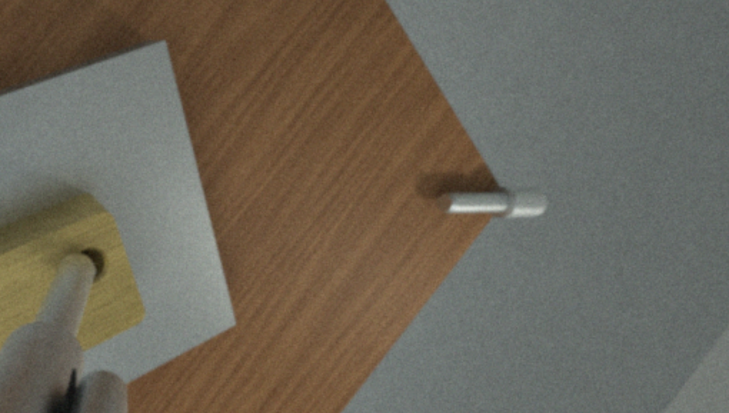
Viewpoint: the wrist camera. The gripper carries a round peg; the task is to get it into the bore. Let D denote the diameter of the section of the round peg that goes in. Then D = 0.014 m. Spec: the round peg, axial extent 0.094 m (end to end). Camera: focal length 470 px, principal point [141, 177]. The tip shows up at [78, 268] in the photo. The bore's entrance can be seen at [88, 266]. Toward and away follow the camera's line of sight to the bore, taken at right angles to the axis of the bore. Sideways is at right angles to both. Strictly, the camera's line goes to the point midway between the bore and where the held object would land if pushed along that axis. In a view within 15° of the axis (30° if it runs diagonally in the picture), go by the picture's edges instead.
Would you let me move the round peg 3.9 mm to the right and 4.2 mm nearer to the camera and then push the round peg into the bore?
Not yet. That move goes the wrong way. Swing the round peg's tail end 20° to the right and 13° further from the camera, pivoting on its tip. Move the round peg 3.9 mm to the right and 4.2 mm further from the camera. Then slide it straight in.
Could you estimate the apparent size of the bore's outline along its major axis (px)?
36
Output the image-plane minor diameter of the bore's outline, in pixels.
30
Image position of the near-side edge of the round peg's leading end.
[72, 256]
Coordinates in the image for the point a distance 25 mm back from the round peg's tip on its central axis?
[66, 298]
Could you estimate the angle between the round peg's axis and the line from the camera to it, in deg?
26
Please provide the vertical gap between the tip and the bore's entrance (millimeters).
3.8
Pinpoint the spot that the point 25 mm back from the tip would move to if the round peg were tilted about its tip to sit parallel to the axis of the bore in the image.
[95, 299]
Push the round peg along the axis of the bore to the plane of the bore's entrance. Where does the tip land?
[75, 264]
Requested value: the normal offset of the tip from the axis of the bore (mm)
5.8
